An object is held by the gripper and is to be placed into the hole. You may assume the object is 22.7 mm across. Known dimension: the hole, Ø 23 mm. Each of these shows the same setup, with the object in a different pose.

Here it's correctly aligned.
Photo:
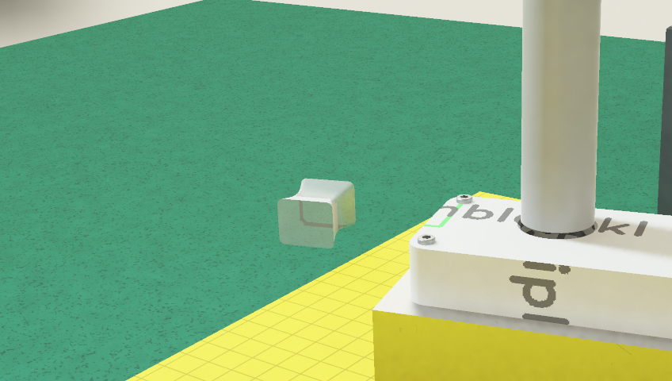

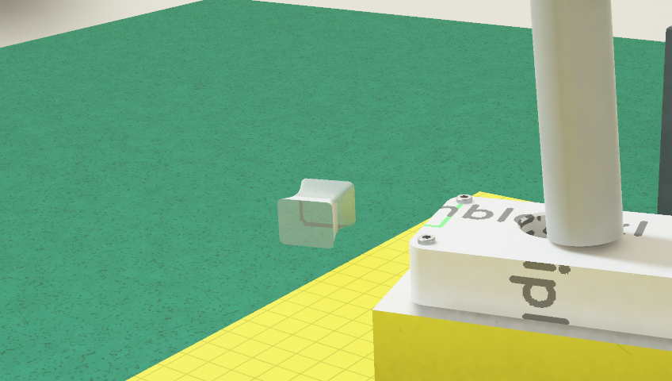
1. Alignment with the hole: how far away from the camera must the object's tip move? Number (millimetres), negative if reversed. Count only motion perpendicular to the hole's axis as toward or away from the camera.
12
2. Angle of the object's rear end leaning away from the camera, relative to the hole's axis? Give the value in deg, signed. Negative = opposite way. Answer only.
3
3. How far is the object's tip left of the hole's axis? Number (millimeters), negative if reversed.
-8
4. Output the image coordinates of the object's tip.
[585, 234]
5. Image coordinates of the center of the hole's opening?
[557, 224]
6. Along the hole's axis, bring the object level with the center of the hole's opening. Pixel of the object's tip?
[584, 240]
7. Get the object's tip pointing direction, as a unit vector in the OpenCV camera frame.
[0.11, 0.96, 0.26]
